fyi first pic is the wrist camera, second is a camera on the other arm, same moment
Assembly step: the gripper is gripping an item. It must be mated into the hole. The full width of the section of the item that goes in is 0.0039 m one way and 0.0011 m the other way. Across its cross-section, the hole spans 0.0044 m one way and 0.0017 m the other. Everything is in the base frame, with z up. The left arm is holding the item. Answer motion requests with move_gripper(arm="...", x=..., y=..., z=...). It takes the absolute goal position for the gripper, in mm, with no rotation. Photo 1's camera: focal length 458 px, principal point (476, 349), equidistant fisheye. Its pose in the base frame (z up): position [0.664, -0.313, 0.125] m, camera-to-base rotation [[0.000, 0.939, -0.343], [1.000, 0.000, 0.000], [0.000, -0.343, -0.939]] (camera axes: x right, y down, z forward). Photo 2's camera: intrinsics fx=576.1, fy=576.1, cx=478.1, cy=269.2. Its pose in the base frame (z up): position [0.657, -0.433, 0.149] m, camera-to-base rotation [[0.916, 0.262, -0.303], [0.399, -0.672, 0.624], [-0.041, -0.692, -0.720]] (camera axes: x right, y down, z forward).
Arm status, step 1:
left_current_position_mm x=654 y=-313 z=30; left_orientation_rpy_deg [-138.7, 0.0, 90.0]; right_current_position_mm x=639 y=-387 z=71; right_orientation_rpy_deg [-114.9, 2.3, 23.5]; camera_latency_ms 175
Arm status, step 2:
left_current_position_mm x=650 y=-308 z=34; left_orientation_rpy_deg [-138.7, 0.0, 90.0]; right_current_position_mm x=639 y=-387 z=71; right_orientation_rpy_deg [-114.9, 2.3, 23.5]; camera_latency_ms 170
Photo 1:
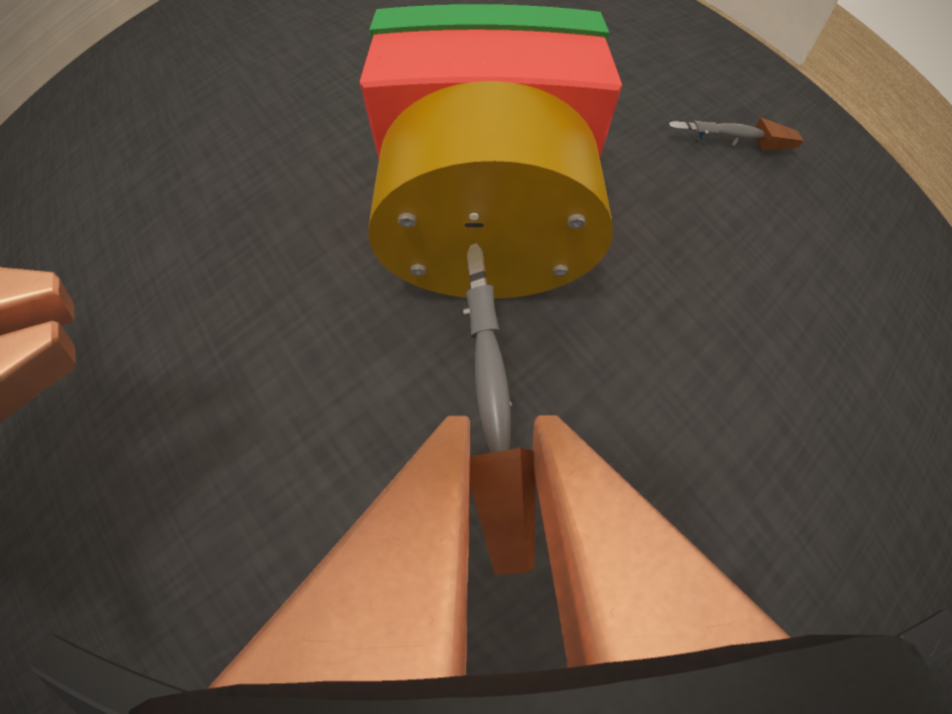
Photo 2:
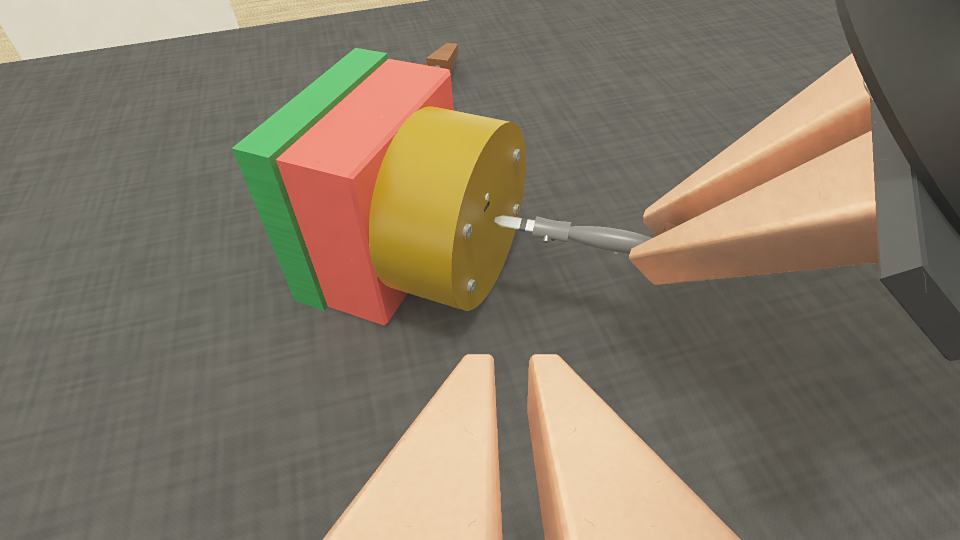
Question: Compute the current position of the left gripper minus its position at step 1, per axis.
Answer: x=-4 y=5 z=4

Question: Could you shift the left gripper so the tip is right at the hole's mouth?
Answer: move_gripper(arm="left", x=648, y=-308, z=38)
